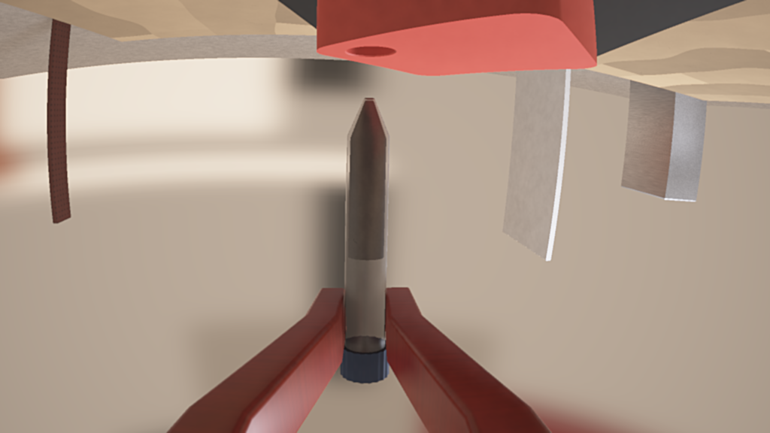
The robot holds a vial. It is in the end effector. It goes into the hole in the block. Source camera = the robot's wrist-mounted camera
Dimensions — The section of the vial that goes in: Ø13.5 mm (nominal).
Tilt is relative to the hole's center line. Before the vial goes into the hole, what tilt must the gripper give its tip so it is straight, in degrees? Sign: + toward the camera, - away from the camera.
+5°
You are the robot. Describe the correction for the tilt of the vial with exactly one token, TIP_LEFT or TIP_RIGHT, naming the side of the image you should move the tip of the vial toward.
TIP_LEFT
